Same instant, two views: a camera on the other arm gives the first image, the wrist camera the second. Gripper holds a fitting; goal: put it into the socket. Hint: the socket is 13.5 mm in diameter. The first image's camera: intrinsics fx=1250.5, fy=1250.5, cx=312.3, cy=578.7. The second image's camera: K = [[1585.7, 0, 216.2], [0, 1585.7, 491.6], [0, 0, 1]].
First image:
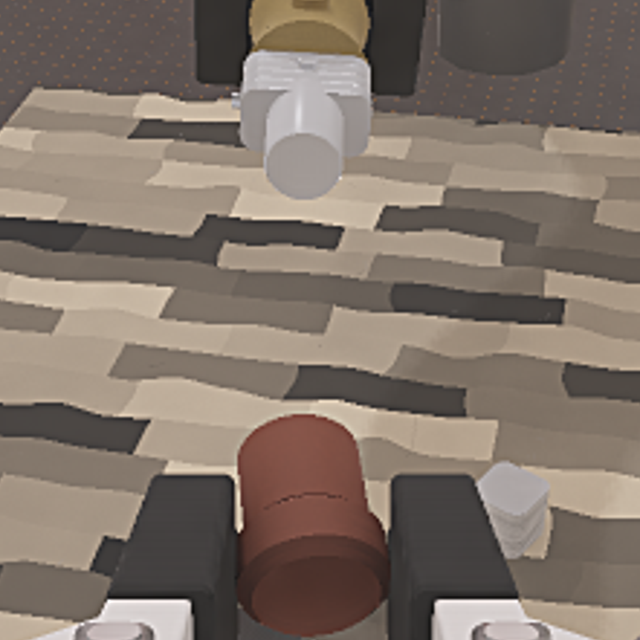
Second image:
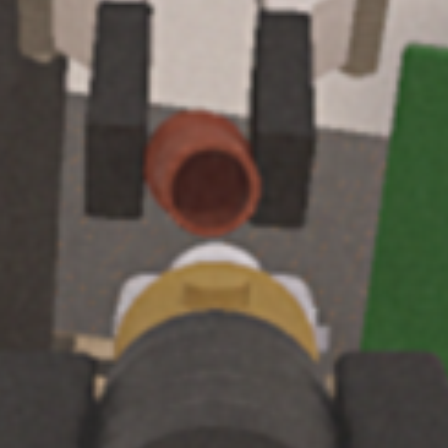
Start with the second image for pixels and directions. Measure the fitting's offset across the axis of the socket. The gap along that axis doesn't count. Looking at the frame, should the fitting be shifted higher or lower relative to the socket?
Lower
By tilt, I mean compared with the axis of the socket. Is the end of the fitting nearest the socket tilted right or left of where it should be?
right
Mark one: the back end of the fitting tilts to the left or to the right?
left
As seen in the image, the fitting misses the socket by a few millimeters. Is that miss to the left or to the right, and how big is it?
To the left, 7.2 mm
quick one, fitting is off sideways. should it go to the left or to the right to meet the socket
to the right
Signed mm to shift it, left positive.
-7.2 mm
